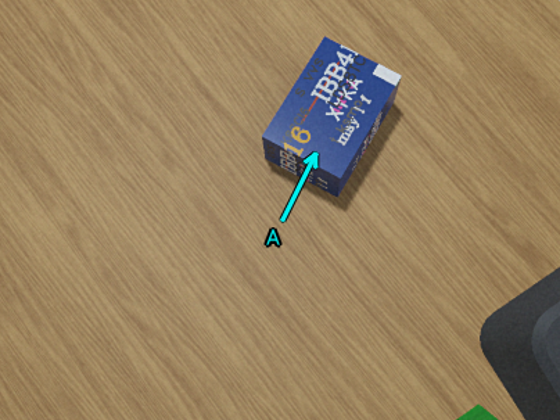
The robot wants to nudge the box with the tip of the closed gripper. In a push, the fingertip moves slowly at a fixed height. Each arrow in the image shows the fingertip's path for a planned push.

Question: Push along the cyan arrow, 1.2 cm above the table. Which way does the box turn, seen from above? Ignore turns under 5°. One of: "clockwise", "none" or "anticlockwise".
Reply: none
